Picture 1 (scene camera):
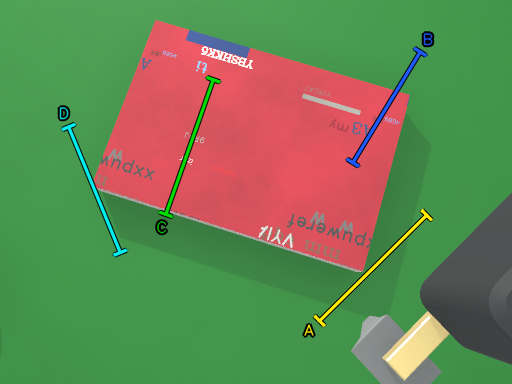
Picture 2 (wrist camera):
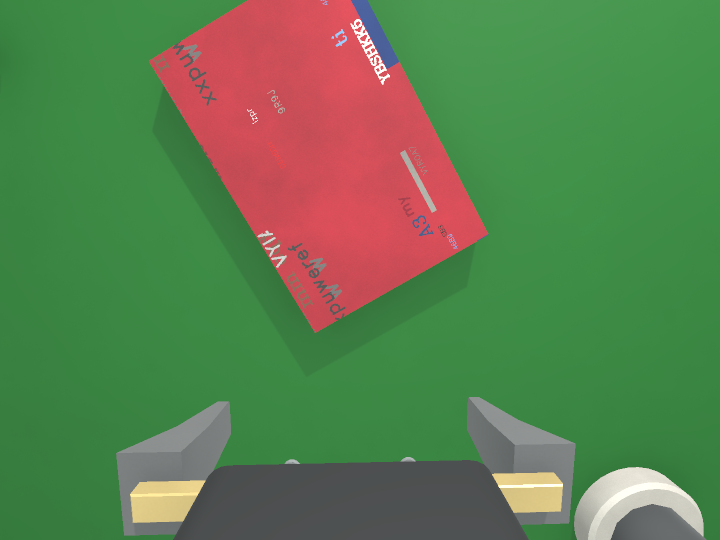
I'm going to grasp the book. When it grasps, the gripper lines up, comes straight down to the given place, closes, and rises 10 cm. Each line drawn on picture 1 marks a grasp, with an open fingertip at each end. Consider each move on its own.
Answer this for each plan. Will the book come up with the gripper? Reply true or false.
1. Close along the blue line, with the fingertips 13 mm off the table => false
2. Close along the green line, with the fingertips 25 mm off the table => false
